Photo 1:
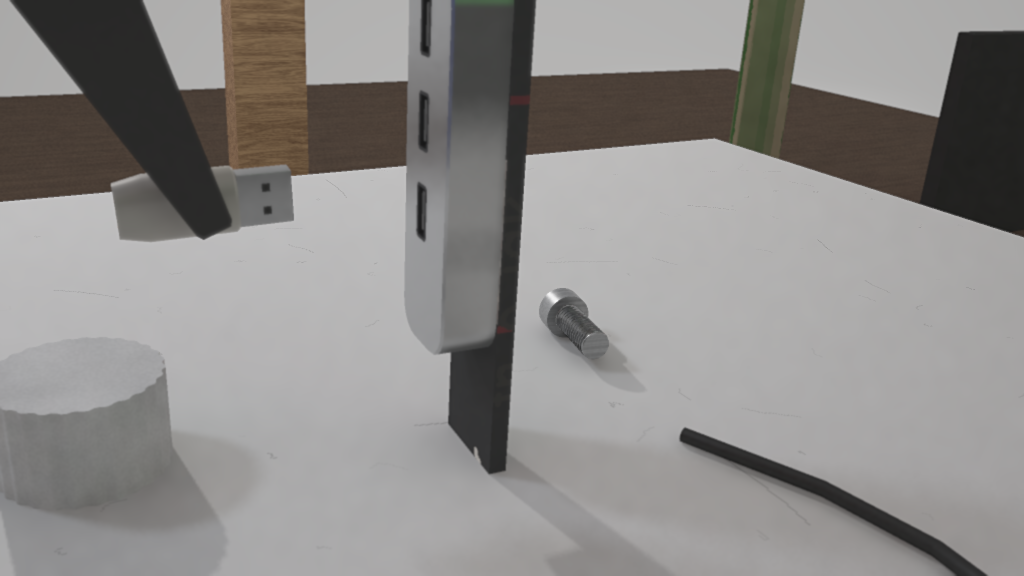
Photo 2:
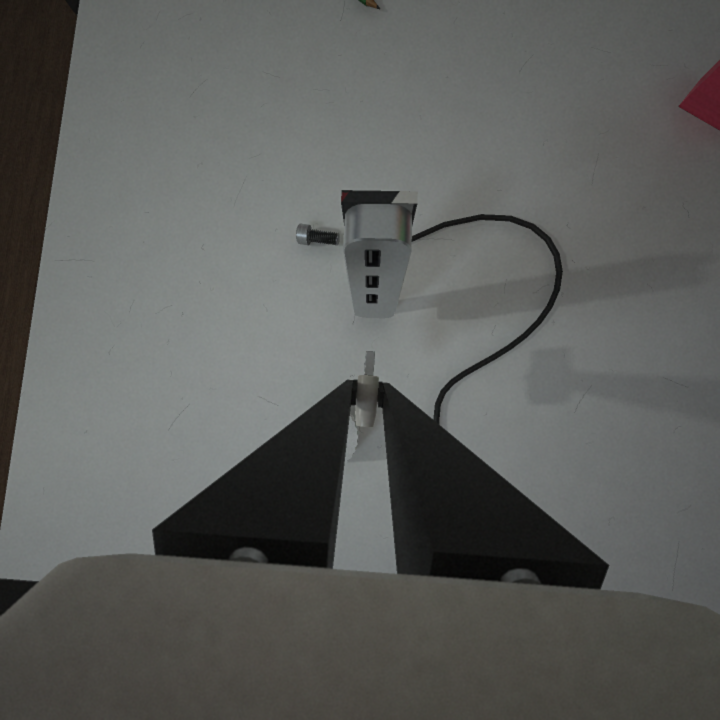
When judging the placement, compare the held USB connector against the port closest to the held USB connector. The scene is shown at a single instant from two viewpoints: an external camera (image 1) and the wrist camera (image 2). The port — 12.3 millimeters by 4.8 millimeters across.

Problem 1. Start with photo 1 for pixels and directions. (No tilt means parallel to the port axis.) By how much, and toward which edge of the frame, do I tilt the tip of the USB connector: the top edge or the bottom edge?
2.1° toward the bottom edge
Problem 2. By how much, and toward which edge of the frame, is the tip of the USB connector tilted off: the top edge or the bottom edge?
2.1° toward the top edge
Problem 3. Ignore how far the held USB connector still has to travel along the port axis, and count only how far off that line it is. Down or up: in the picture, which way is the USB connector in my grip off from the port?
up
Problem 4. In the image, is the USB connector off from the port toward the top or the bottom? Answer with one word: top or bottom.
top
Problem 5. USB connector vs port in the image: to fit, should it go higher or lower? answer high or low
low
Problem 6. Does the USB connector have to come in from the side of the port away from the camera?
No
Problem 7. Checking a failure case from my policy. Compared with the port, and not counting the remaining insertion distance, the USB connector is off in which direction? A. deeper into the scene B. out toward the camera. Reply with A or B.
B
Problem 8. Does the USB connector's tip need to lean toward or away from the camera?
It needs to lean away from the camera.
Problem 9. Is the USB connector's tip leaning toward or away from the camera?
It's leaning toward the camera.
